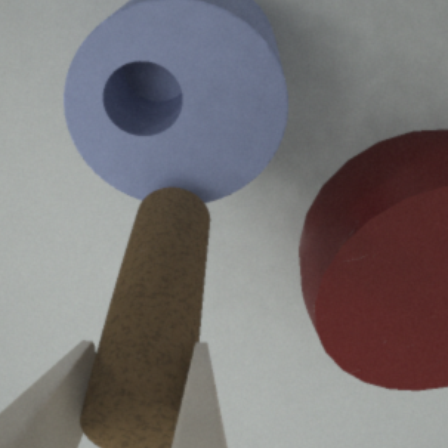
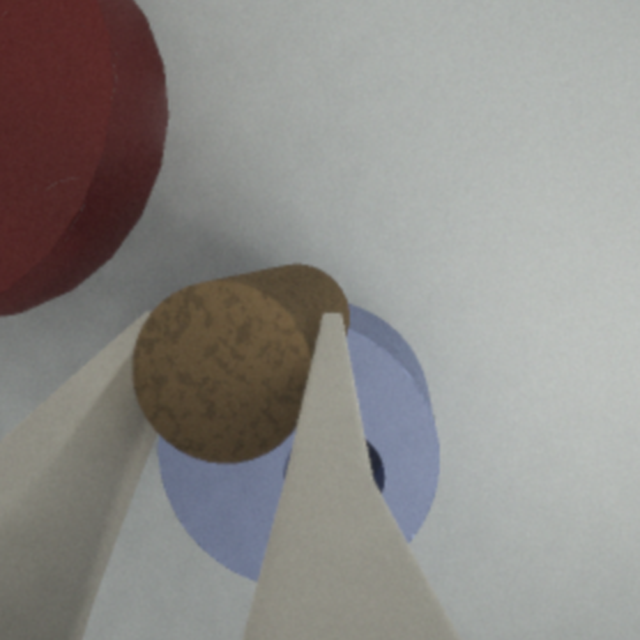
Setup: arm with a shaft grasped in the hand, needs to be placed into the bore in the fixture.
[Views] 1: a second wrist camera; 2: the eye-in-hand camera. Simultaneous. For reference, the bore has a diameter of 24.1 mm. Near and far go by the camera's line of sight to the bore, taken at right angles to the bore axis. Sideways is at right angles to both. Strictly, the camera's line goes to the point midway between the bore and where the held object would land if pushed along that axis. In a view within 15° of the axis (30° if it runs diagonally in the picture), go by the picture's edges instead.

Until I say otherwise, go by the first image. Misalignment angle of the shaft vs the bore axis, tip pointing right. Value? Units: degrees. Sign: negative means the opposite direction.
0

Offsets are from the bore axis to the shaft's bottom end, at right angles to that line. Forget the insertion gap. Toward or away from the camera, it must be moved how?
Toward the camera

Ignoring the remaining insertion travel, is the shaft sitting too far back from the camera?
Yes.
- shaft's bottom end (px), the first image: (173, 219)
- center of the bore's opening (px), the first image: (142, 99)
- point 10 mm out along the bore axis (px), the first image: (136, 111)
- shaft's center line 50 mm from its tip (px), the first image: (152, 329)
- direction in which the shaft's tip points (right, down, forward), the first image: [0.00, -0.66, 0.76]
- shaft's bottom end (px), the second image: (297, 316)
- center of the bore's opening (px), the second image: (334, 476)
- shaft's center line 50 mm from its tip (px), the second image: (259, 344)
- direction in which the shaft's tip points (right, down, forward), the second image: [0.00, 0.00, 1.00]
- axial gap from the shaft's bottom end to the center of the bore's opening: 6 mm
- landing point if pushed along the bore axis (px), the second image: (300, 314)
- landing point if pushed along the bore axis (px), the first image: (175, 209)
